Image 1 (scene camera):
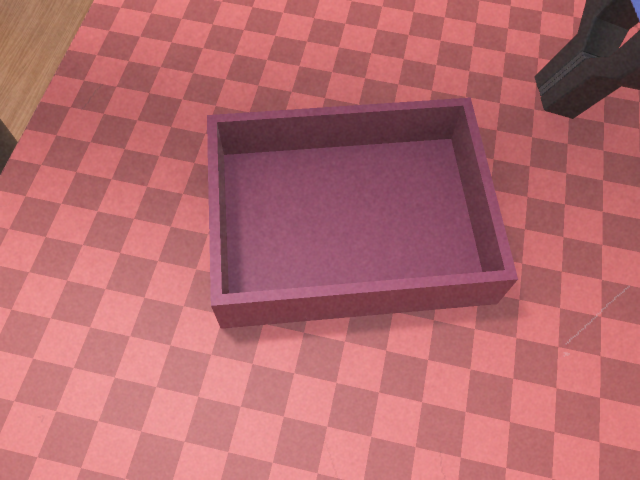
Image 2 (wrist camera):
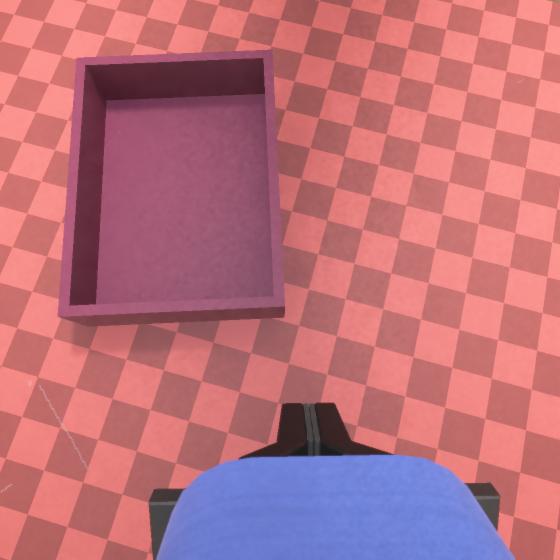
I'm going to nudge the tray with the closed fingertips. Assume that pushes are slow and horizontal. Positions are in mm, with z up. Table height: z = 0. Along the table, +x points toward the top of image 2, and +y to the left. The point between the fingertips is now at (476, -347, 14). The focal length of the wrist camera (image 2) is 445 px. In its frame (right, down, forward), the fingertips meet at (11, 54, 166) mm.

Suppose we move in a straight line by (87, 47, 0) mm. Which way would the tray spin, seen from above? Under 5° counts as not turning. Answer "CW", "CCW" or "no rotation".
no rotation
